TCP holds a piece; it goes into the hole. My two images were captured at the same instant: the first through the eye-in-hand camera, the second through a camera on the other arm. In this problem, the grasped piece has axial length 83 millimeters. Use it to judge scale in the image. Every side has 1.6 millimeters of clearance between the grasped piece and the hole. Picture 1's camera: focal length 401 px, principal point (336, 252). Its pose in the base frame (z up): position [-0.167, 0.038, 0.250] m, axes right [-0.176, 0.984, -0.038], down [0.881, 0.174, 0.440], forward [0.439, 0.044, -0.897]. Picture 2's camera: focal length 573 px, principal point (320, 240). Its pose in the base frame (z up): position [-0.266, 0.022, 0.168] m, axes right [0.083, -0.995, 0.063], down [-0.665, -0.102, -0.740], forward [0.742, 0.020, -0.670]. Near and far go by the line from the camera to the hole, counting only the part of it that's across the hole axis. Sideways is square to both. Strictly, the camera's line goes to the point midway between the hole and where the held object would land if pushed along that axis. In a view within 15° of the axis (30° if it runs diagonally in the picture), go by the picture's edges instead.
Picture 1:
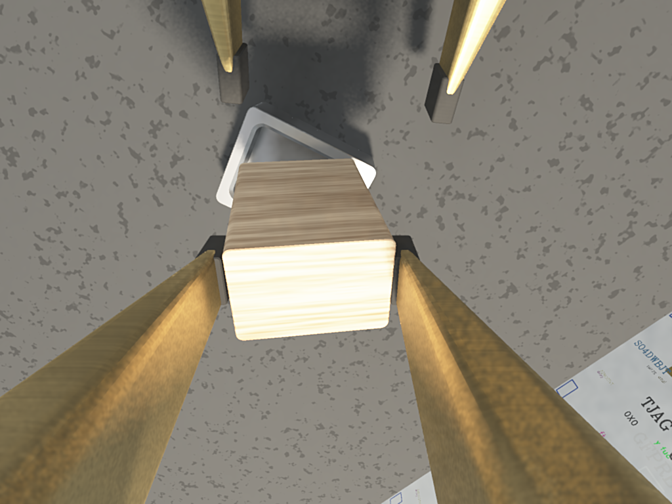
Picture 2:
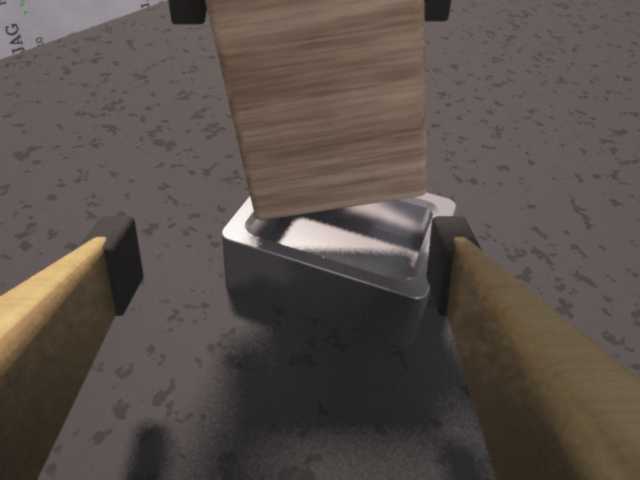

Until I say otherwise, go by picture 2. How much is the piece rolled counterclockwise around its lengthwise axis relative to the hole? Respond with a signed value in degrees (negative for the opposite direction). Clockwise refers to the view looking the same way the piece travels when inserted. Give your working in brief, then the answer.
Across its leading end, its midline runs from (256, 190) to (413, 166)
Matched to the hole, that would run from (263, 171) to (413, 185)
So it's rolled about 26° counterclockwise
Answer: 26
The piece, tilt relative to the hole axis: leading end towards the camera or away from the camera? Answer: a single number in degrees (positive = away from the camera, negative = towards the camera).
-5
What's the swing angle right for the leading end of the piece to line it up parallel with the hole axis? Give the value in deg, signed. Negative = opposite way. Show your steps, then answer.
Leading end at (334, 178)
50 mm back along its center line: (318, 41)
If it were straight, that would be at (347, 46)
The difference has a component of 30.6 px left
At about 3.21 px/mm, that's 30.6 / 3.21 = 9.5 mm
Its tail end leans asin(9.5 / 50) = 11° that way, so its leading end points right
Answer: -11
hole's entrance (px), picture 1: (294, 185)
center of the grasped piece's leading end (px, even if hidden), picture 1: (299, 197)
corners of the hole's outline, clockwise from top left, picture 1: (257, 124), (360, 175), (326, 239), (230, 194)
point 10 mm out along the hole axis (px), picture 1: (291, 190)
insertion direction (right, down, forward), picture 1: [0.04, -0.44, 0.90]
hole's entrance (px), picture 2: (344, 217)
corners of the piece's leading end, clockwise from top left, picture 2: (256, 163), (402, 141), (426, 195), (256, 221)
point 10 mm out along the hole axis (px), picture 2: (347, 196)
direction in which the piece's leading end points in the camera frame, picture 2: [0.12, 0.80, 0.59]
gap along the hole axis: 17.6 mm
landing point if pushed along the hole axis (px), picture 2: (331, 215)
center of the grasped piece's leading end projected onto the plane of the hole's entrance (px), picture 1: (303, 187)
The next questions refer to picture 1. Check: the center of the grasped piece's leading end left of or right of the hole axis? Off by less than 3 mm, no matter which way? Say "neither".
right
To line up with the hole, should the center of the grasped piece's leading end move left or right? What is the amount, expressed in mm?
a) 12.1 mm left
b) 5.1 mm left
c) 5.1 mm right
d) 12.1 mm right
b
